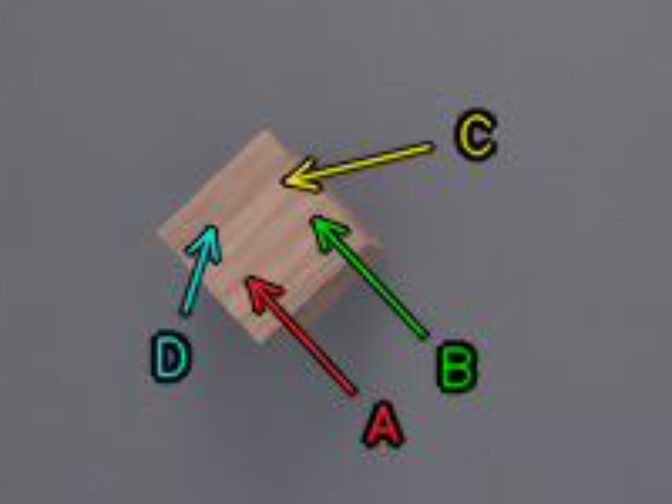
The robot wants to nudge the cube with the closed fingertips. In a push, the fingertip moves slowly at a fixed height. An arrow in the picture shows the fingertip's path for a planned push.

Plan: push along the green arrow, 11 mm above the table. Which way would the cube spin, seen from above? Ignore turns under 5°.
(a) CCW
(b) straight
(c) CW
a
